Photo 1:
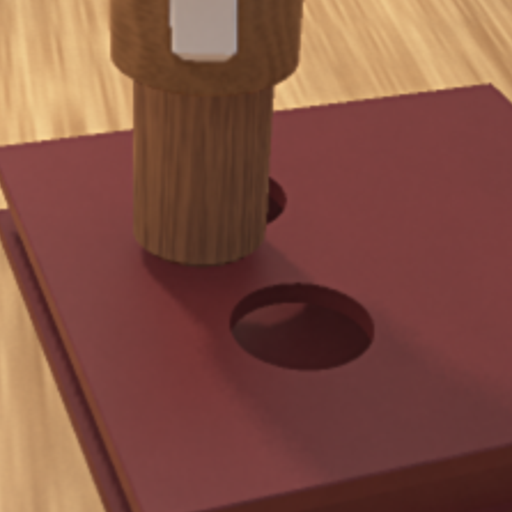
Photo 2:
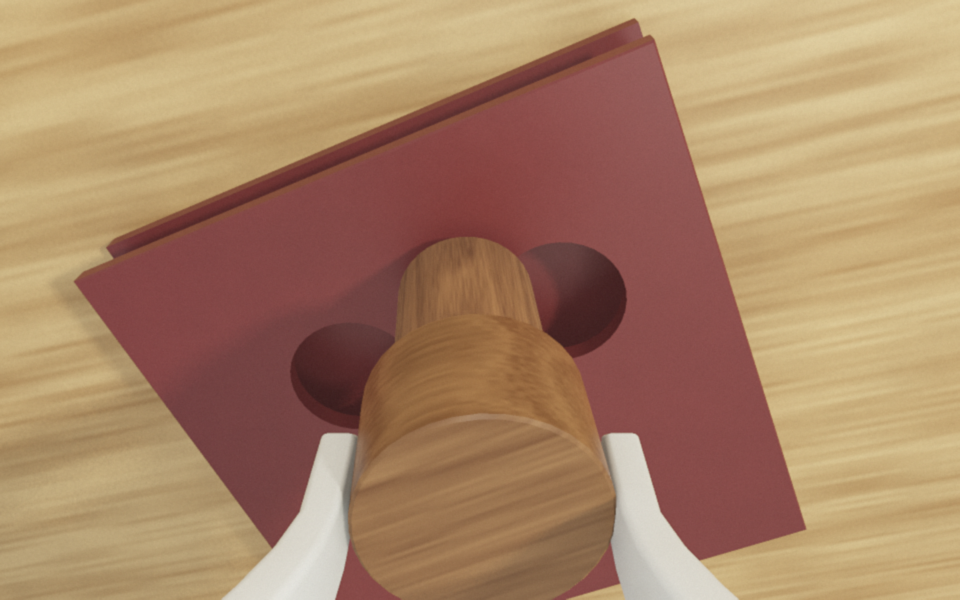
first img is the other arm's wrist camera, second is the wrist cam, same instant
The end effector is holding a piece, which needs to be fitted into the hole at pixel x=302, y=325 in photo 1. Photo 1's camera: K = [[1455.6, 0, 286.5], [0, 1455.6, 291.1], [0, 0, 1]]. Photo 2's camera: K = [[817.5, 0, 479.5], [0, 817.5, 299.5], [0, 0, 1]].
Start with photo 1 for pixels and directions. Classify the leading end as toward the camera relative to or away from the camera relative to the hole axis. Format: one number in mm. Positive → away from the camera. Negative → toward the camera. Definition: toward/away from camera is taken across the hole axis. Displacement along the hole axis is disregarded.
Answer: +24.4

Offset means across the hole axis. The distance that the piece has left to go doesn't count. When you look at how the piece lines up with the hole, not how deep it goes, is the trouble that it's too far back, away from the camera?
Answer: Yes

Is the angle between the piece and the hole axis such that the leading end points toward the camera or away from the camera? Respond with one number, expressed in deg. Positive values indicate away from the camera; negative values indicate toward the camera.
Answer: -3

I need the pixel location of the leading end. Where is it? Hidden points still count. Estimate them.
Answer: (199, 236)

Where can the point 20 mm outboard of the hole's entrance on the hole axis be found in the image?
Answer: (309, 236)

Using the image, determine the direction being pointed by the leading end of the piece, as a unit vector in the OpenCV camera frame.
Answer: [-0.06, 0.84, 0.54]

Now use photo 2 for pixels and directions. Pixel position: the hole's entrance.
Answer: (354, 377)

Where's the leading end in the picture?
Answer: (465, 294)

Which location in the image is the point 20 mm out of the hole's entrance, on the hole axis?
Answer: (340, 436)

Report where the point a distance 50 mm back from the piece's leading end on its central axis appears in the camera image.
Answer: (478, 456)

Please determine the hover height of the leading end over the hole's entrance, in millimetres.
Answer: 2.3 mm

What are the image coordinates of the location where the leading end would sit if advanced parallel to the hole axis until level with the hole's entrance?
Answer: (465, 288)

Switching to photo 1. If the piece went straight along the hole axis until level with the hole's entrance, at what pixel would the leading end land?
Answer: (198, 246)

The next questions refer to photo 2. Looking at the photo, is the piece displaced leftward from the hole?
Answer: No

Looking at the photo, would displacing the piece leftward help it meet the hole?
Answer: Yes

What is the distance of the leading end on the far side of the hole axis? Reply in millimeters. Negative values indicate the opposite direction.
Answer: -25.1
